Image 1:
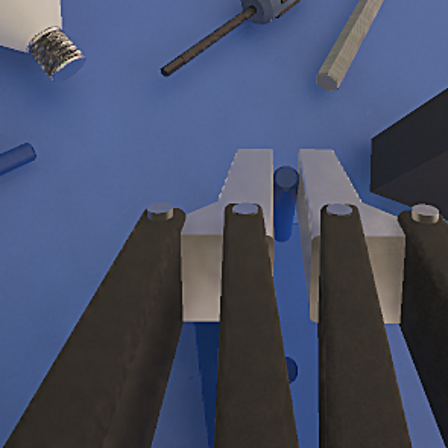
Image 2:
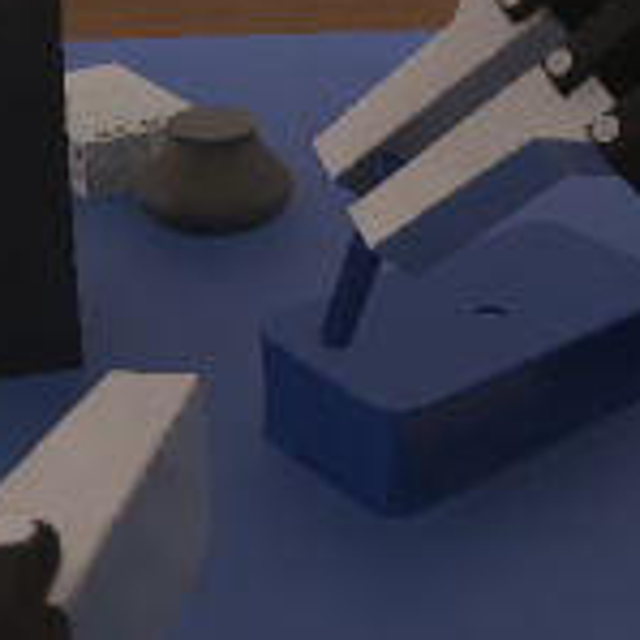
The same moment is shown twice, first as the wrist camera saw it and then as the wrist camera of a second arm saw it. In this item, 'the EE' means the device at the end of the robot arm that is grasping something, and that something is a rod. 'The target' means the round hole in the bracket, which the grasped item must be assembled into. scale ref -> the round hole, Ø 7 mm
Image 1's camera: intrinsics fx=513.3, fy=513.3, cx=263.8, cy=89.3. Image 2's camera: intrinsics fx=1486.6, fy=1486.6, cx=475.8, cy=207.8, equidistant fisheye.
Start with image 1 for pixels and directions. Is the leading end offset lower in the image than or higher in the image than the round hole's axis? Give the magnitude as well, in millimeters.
38 mm higher

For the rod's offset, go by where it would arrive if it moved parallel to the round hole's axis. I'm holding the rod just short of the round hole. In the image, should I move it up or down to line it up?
down

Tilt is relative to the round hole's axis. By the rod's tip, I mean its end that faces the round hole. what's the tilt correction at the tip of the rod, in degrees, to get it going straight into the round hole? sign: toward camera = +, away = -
+25°

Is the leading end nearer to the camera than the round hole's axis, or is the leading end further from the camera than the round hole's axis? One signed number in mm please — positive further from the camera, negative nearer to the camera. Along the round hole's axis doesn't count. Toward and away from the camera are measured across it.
9
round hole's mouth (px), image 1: [287, 370]
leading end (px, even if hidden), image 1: [281, 232]
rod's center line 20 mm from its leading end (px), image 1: [283, 213]
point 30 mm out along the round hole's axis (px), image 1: [343, 364]
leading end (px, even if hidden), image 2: [334, 338]
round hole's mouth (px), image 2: [490, 314]
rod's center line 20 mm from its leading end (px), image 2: [358, 273]
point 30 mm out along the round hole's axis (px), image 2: [499, 182]
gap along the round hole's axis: 6 mm
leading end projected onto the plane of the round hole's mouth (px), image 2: [334, 364]
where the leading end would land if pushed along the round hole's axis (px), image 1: [273, 237]
